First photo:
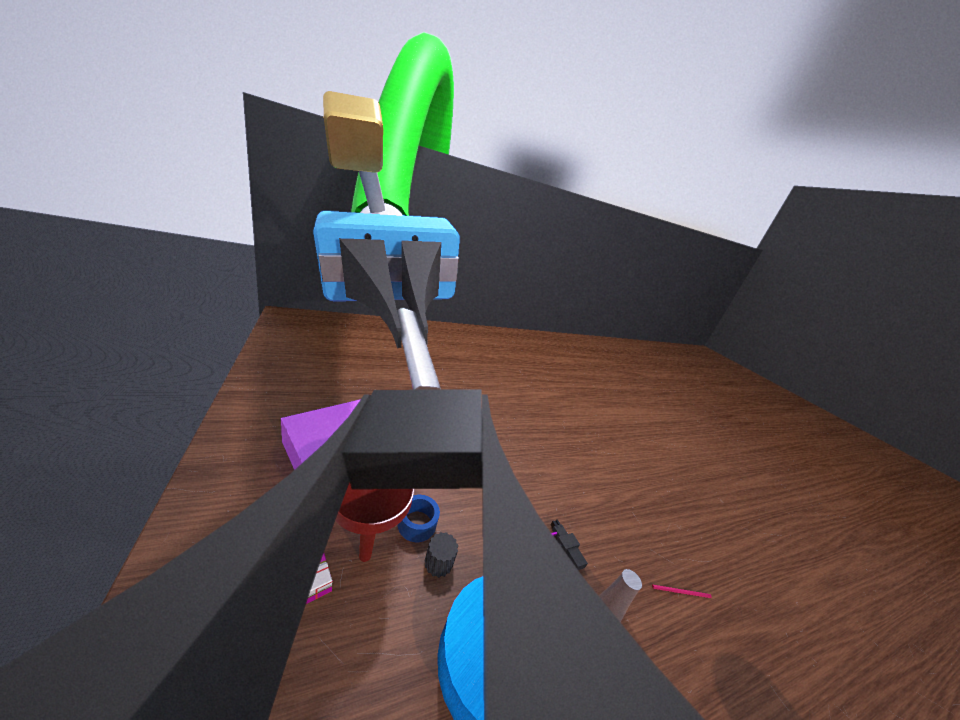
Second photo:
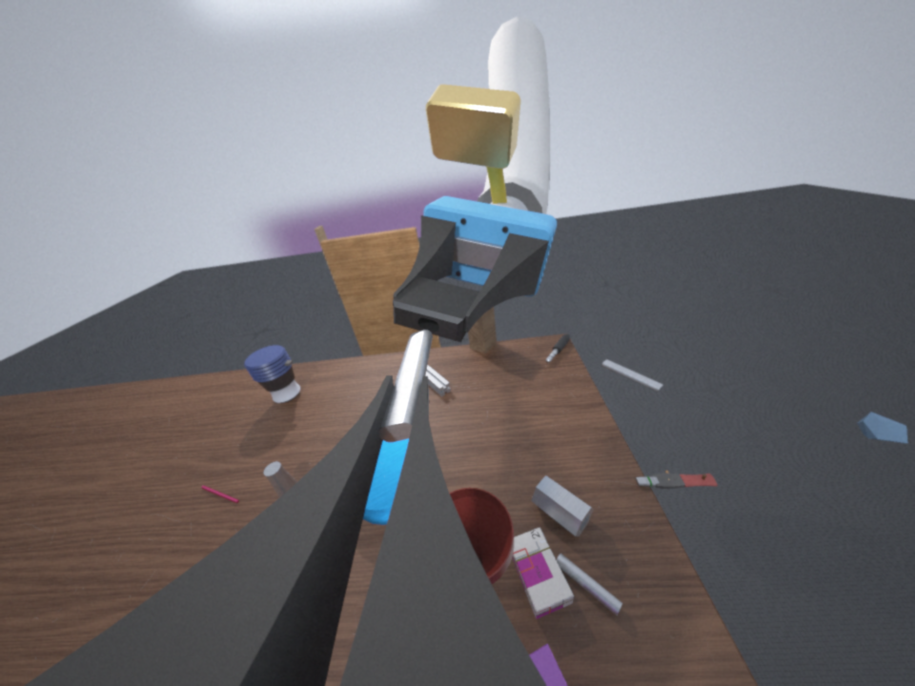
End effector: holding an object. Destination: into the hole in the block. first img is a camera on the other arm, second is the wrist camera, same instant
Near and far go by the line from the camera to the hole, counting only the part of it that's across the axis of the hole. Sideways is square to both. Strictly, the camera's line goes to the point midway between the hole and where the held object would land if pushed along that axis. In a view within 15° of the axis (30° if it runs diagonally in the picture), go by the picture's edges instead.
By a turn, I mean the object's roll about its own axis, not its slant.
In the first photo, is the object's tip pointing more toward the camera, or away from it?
Toward

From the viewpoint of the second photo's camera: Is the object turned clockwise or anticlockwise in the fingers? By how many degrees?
19° anticlockwise

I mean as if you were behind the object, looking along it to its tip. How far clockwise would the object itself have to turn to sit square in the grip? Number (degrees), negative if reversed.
19
